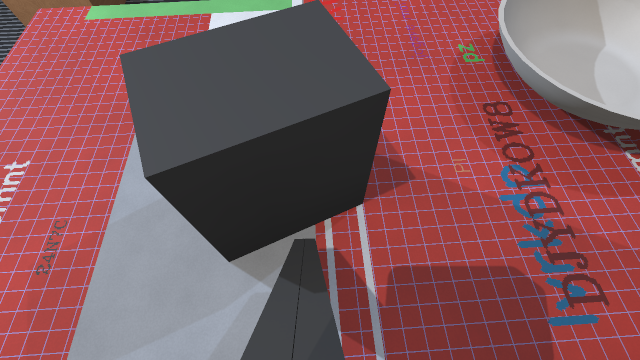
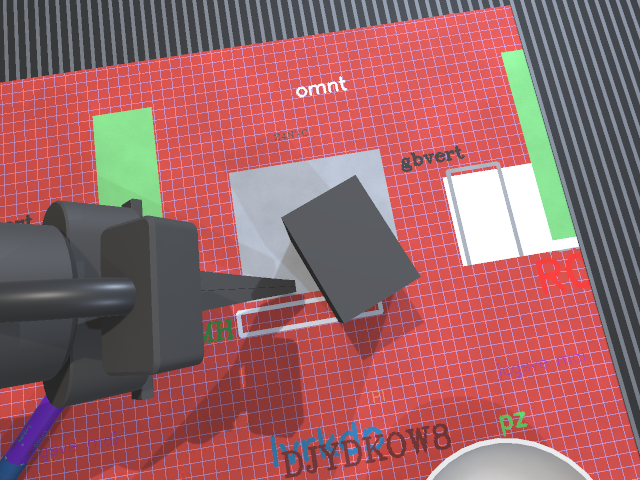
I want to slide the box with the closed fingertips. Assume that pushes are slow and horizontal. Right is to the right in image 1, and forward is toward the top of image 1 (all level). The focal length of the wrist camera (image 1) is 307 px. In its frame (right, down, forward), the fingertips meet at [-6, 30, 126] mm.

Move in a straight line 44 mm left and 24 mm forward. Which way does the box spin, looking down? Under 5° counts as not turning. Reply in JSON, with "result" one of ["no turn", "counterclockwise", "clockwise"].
{"result": "clockwise"}

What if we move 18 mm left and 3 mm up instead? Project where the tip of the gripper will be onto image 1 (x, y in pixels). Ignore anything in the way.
[260, 251]

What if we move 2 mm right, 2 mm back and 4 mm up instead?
[310, 256]

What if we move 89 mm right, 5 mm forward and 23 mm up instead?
[556, 219]

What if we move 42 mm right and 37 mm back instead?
[424, 357]

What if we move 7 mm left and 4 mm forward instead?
[289, 244]

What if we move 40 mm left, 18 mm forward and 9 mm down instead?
[221, 221]

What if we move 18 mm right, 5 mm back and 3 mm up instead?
[349, 263]
